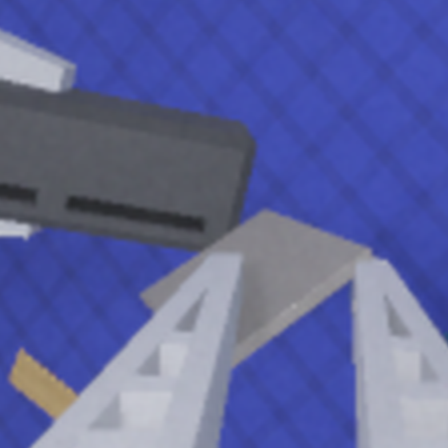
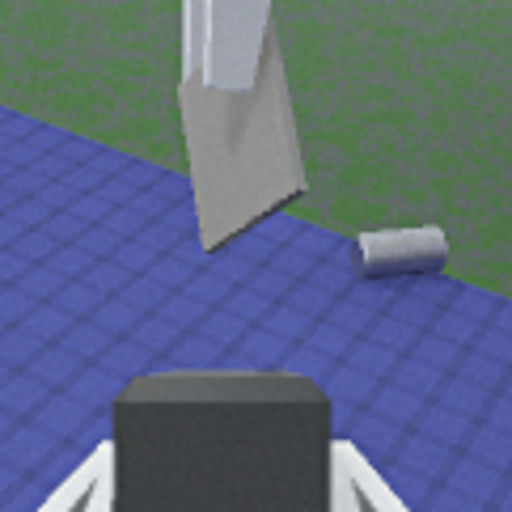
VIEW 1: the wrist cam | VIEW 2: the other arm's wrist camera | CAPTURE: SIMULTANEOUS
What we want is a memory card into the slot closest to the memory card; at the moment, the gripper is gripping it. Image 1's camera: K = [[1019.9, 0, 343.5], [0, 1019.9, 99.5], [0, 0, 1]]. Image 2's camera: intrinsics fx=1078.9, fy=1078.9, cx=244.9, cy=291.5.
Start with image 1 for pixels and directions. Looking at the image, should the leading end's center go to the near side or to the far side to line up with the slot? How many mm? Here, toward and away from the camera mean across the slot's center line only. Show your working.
Image 1: leading end at [206, 255], slot at [137, 214]
Image 2: leading end at [253, 224], slot at [268, 372]
Let g be the gap along the axis, d the offset away from image 1's camera, and s the offset to the right in image 1
s ≈ 10.0 mm
In image 1 it looks 7.5 mm out along the axis: 0.29 g + 0.95 d - 0.09 s = 7.5
In image 2 it looks 23.1 mm out along the axis: 1.0 g + 0.01 d + 0.01 s = 23.1
Solving: g = 23.0 mm, d = 1.8 mm
Final answer: 1.8 mm to the near side
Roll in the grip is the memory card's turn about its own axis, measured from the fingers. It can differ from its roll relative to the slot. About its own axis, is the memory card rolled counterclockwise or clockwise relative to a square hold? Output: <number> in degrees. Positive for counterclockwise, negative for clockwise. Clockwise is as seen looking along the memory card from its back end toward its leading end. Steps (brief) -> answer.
Across its leading end, its midline runs from [142, 299] to [267, 214]
Square in the fingers, that would run from [133, 262] to [274, 249]
So it's rolled about 29° counterclockwise
Final answer: 29
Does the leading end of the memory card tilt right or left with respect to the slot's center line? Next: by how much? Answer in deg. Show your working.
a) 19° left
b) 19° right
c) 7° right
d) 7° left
Leading end at [206, 255]
30 mm back along its center line: [296, 302]
If it were straight, that would be at [227, 331]
The difference has a component of 74.3 px right
At about 7.67 px/mm, that's 74.3 / 7.67 = 9.7 mm
Its back end leans asin(9.7 / 30) = 19° that way, so its leading end points left
Final answer: a
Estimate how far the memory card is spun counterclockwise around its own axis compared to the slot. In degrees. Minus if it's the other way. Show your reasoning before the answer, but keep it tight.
Across its leading end, its midline runs from [142, 299] to [267, 214]
Matched to the slot, that would run from [134, 249] to [273, 261]
So it's rolled about 39° counterclockwise
Final answer: 39
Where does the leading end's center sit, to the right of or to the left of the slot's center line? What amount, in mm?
10.0 mm right
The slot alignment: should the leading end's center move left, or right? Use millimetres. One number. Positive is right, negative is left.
-10.0
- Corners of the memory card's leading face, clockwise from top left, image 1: [139, 293], [264, 208], [269, 219], [145, 305]
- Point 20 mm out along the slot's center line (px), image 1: [140, 251]
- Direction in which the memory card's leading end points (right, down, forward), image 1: [-0.51, -0.08, 0.85]
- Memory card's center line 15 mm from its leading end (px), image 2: [238, 140]
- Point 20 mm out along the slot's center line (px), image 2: [267, 236]
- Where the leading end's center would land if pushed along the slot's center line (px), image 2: [253, 371]
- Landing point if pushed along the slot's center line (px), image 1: [195, 213]
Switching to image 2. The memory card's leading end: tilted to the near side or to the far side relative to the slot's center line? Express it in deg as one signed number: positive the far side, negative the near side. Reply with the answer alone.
-17
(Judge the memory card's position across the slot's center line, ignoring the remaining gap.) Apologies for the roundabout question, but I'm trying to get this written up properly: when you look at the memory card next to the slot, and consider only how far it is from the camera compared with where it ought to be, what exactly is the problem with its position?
It's too far from the camera
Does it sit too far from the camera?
Yes.
